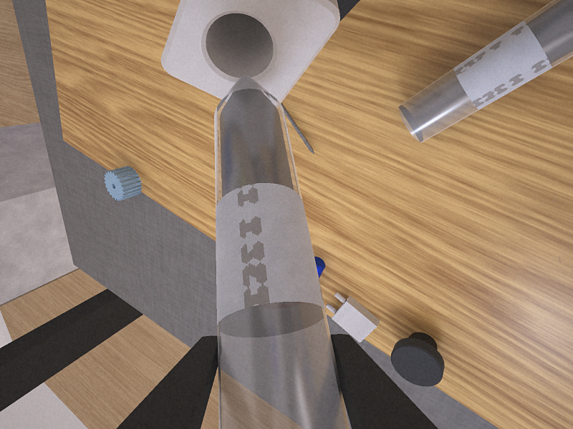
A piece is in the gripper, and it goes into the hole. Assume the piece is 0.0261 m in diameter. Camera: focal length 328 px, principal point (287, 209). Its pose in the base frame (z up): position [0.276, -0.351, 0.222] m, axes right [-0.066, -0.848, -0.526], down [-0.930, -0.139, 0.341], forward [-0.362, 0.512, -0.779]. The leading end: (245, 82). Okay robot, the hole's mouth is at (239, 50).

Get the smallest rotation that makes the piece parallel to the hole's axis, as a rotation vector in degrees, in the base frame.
[-6, 1, -4]
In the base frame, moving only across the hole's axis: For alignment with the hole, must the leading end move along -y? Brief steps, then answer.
Move right ≈ -3.7 mm, along [-0.21, -0.76, -0.62]
Move farther from the camera ≈ -9.4 mm, along [-0.79, 0.51, -0.34]
y: -3.7 × -0.76 + -9.4 × 0.51 = -2.0 mm
=> yes
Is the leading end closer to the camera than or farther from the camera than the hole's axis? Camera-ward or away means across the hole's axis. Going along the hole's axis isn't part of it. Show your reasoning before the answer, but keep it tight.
Leading end at (245, 82), hole at (239, 50)
Gap along the axis ≈ 6.8 mm
Pushed straight in, it lands at (246, 72)
Its miss has a component of 20.8 px farther from the camera
Scale that way ≈ 2.22 px/mm
Offset = 20.8 / 2.22 = 9.4 mm
=> farther
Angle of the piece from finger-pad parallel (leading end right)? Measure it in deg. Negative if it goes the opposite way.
-7
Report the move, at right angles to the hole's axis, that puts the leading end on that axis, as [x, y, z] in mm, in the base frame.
[8.2, -2.0, 5.5]
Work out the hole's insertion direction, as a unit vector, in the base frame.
[0.57, 0.42, -0.71]
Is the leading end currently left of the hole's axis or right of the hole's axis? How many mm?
3.7 mm right
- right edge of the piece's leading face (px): (253, 83)
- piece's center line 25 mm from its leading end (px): (250, 122)
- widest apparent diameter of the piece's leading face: 16 px
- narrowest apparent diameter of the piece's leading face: 14 px
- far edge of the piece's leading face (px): (245, 89)
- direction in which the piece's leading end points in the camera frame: [-0.14, -0.81, 0.57]
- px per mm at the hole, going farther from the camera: 2.4
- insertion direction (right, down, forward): [-0.02, -0.83, 0.56]
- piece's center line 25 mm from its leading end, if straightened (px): (242, 123)
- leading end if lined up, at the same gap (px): (238, 60)
